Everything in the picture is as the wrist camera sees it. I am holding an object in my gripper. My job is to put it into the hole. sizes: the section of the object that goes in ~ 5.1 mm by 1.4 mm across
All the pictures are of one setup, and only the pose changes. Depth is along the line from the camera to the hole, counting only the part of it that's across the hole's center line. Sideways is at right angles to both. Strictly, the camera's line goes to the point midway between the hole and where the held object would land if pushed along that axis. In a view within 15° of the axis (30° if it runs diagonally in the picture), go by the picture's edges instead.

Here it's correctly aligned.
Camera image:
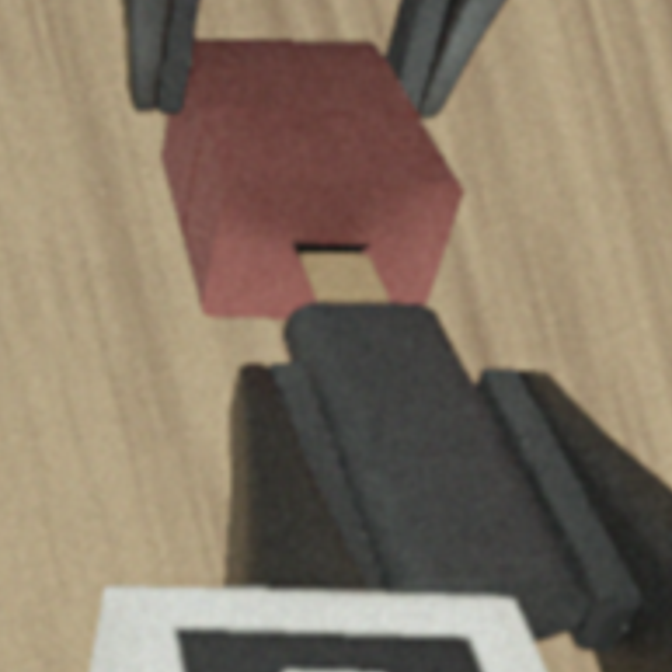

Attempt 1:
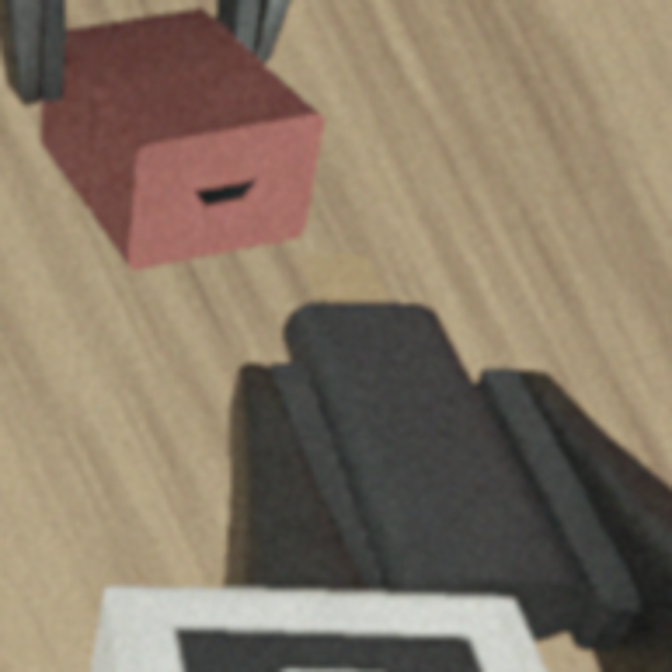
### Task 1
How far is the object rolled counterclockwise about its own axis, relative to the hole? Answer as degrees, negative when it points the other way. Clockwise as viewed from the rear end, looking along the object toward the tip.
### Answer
-3

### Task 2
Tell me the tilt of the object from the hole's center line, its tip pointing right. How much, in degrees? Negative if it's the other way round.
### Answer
13

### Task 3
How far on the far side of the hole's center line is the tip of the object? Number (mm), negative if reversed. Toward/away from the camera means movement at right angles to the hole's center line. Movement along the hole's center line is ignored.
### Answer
-4
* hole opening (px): (224, 194)
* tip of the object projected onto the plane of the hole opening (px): (227, 151)

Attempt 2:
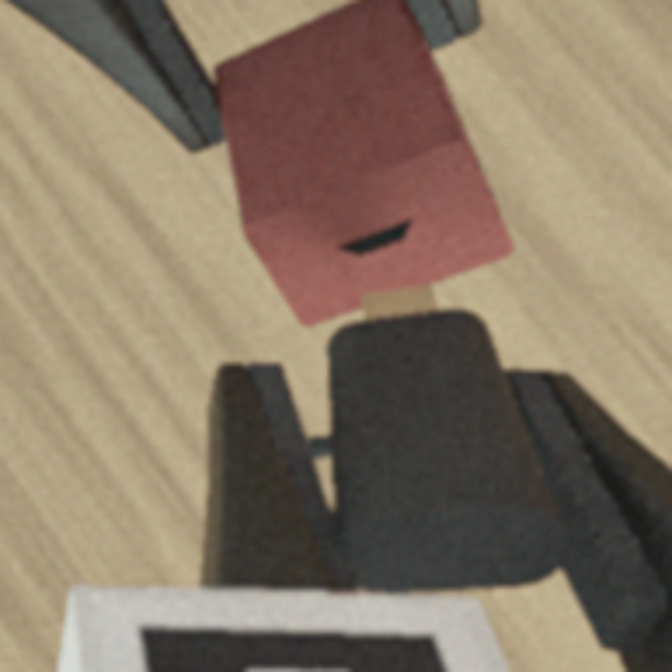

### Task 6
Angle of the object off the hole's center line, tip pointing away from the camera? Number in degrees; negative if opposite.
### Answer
21

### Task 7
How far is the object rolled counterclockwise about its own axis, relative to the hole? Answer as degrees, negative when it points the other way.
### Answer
-14

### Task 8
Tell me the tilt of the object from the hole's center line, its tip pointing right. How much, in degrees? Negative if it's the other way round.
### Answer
2

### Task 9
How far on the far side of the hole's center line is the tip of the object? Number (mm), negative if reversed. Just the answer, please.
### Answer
2
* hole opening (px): (377, 240)
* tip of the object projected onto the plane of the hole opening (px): (384, 253)

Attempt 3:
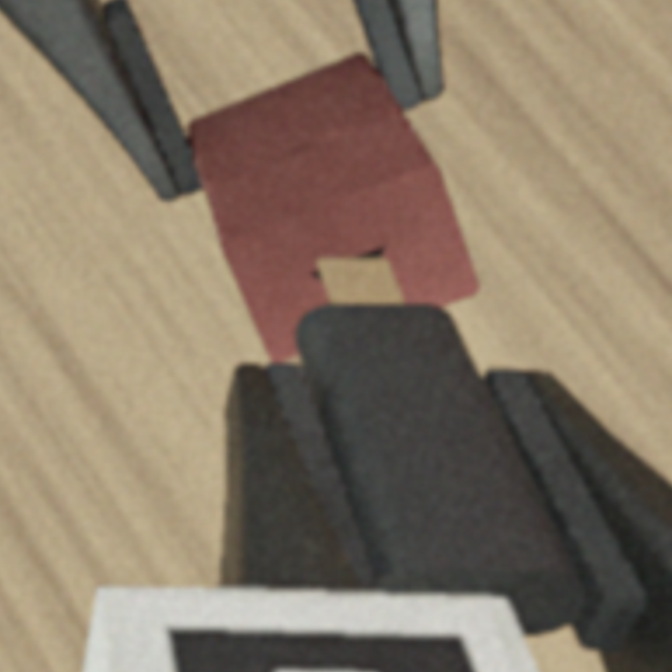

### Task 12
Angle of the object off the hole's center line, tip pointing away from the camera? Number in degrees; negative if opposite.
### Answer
-3

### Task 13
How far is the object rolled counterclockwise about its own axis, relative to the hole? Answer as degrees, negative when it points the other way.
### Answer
-24

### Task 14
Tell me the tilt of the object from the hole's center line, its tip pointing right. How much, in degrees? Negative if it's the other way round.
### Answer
2

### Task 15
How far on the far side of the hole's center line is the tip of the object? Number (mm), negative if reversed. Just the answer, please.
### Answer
-4
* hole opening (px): (350, 268)
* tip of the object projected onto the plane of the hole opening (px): (335, 232)

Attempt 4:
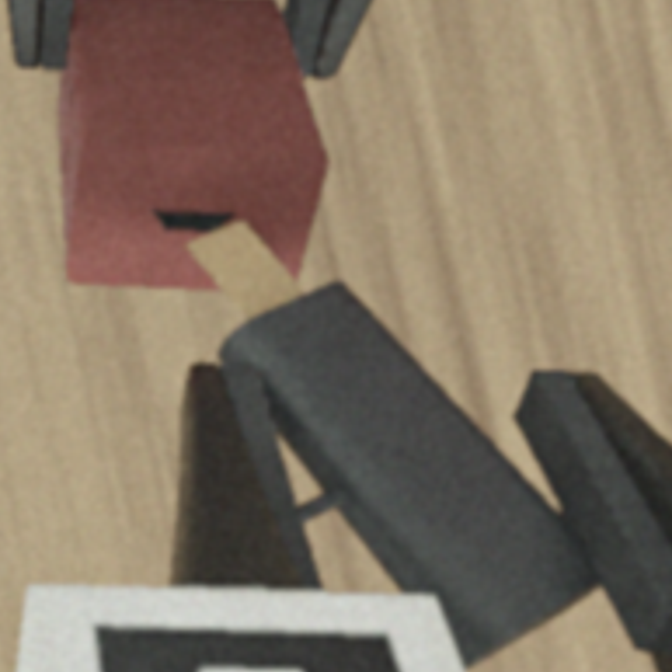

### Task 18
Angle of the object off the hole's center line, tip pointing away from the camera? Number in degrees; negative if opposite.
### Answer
-24

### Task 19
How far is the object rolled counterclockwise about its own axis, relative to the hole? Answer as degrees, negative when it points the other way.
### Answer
-1

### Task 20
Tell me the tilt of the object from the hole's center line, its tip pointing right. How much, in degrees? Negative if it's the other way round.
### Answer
-26

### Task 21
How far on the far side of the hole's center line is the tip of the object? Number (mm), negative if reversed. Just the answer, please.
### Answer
1
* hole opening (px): (191, 221)
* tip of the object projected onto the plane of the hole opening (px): (209, 227)

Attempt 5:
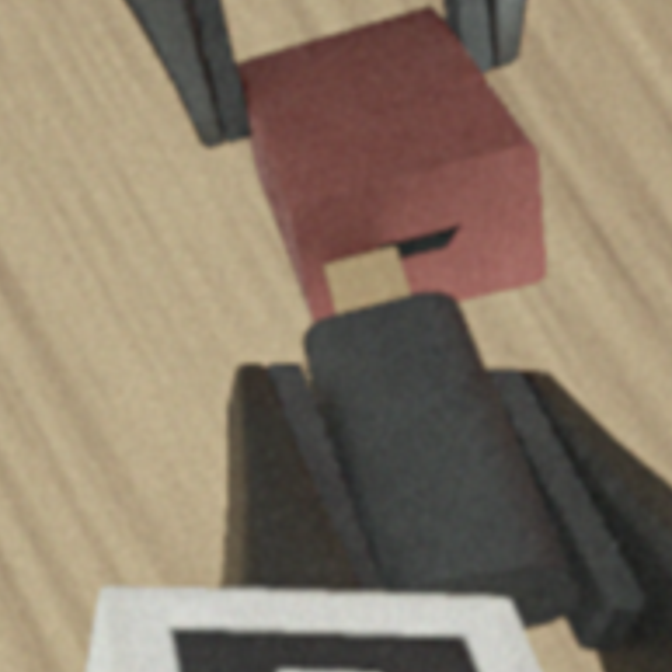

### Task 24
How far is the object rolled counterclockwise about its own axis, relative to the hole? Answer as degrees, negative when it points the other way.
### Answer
5

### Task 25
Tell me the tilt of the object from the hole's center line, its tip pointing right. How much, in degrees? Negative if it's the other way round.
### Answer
5
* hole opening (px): (420, 244)
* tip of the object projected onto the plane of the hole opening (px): (359, 257)

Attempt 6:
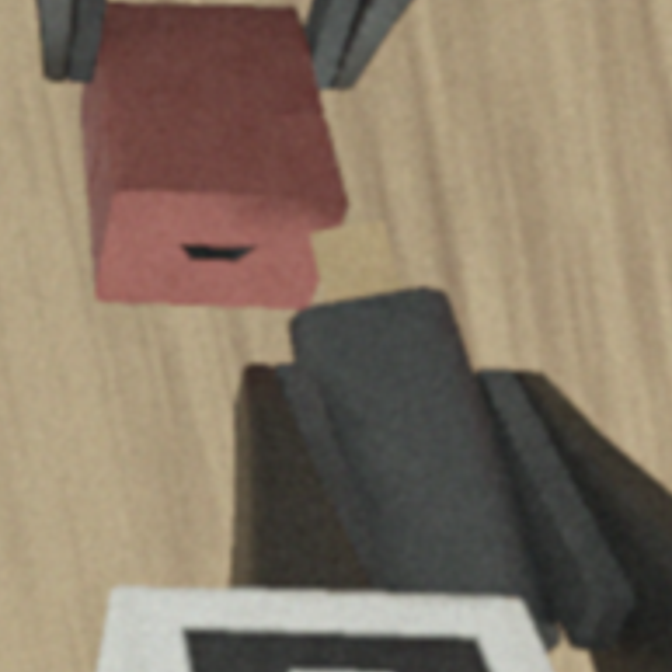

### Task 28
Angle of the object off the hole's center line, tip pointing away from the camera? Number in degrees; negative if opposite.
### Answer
0

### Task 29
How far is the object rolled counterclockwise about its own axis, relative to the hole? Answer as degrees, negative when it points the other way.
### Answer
20

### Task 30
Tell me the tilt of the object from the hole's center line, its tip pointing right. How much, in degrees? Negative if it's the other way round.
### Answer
0

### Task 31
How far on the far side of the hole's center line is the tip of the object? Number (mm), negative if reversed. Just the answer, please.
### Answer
-1
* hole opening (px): (216, 253)
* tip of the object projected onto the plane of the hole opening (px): (342, 217)
